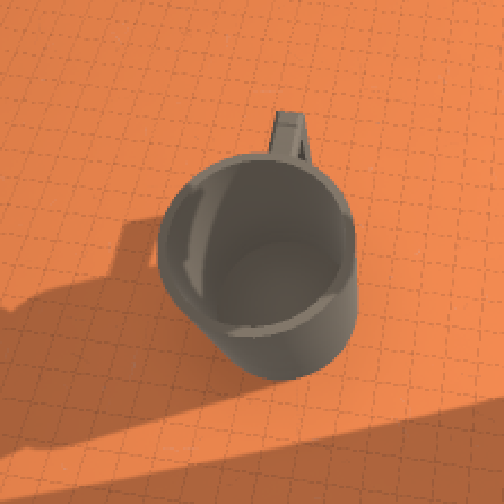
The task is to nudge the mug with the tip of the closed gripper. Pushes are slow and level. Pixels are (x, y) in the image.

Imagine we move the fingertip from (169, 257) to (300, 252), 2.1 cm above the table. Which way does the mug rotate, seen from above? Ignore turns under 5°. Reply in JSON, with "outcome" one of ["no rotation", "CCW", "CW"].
{"outcome": "CW"}
